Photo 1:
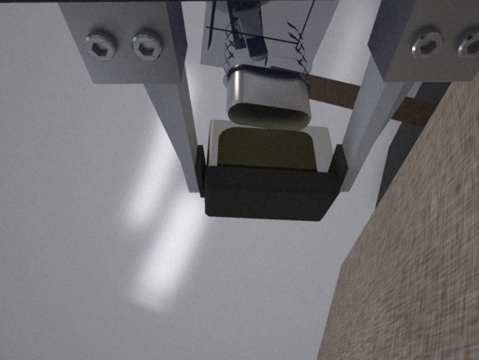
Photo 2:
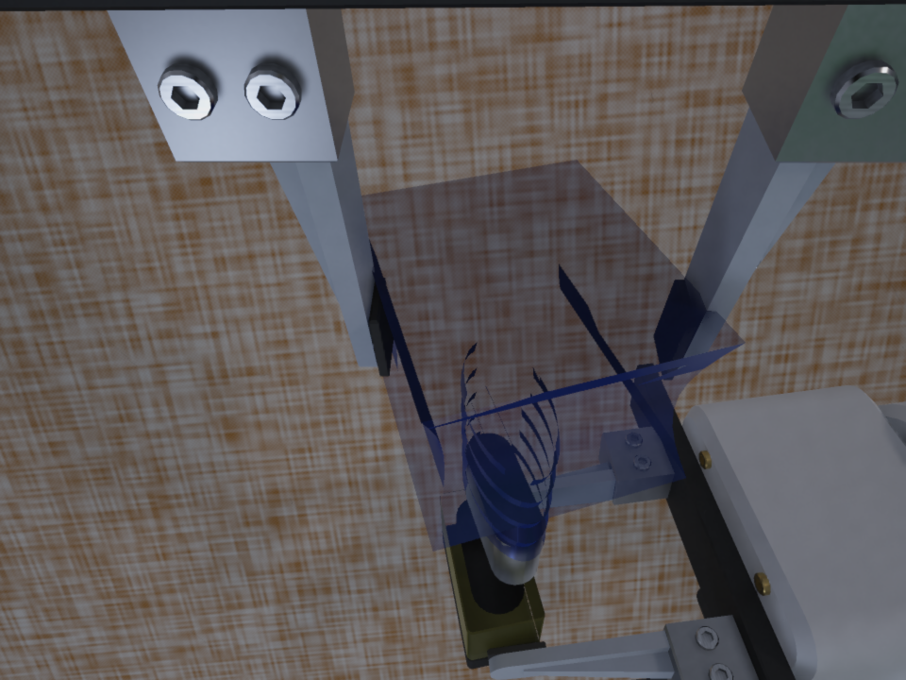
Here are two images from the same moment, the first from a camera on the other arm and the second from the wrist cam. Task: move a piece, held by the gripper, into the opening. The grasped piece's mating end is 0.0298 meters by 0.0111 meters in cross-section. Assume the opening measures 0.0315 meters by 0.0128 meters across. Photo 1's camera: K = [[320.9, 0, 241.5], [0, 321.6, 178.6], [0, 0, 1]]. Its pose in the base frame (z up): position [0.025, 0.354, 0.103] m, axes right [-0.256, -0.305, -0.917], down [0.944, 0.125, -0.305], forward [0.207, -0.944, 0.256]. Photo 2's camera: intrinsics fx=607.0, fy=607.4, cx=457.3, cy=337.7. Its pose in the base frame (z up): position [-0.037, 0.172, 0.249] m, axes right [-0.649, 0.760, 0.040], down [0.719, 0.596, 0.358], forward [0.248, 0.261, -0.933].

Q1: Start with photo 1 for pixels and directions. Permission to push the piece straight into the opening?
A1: No. Turn the piece 6° clockwise, as seen from its rear end. Move the piece 2 mm to the left and 3 mm away from the viewer. Then slide it straight in.
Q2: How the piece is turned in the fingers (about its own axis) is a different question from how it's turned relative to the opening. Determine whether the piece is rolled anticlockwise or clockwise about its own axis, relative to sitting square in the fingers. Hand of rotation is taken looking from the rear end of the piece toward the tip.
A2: Anticlockwise
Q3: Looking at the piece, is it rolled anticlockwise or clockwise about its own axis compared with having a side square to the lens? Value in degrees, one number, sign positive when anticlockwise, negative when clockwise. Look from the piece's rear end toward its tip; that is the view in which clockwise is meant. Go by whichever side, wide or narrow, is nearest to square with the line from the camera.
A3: 17
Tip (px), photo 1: (269, 117)
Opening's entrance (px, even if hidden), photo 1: (265, 141)
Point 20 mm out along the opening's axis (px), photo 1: (263, 99)
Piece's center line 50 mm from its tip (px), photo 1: (264, 31)
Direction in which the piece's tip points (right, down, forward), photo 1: [-0.01, 0.84, -0.55]
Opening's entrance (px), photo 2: (488, 550)
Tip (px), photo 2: (500, 528)
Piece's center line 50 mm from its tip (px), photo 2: (508, 393)
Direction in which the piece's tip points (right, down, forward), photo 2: [0.02, 0.72, 0.69]
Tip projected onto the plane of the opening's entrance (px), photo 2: (499, 544)
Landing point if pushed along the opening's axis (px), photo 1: (270, 136)
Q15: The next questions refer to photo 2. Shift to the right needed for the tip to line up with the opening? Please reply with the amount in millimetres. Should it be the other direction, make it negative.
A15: -3
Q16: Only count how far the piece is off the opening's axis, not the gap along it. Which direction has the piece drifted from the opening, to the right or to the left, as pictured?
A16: It has drifted to the right.
